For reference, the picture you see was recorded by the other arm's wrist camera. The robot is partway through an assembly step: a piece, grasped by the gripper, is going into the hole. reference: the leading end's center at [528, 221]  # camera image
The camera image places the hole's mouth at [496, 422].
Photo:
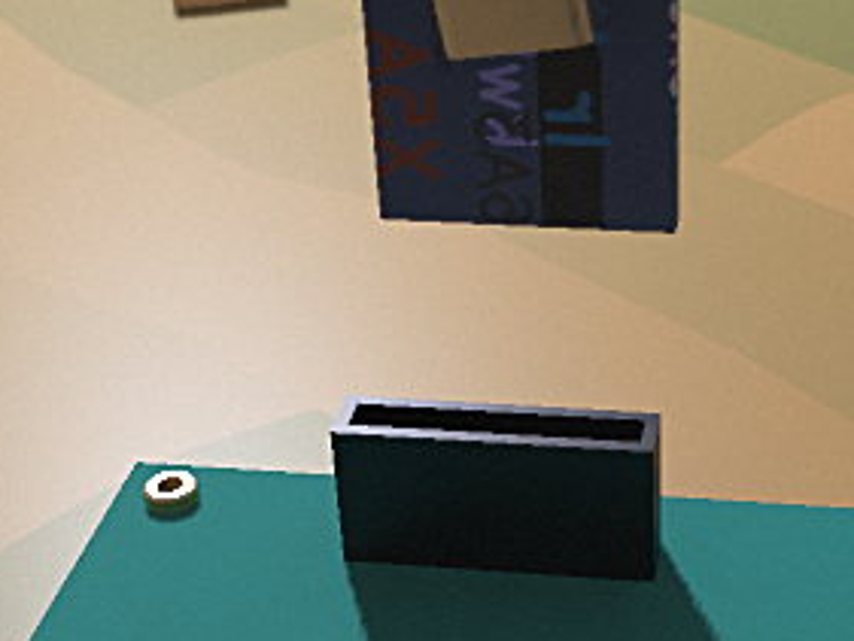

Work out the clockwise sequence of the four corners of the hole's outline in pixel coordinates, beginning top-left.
[357, 403], [645, 420], [640, 442], [347, 424]
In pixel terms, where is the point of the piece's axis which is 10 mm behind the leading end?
[524, 107]
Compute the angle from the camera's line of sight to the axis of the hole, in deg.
57 degrees
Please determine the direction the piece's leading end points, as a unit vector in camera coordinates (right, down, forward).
[0.01, 0.86, 0.51]
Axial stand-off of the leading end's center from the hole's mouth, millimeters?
19.5 mm
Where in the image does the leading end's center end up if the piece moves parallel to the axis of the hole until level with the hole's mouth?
[537, 423]
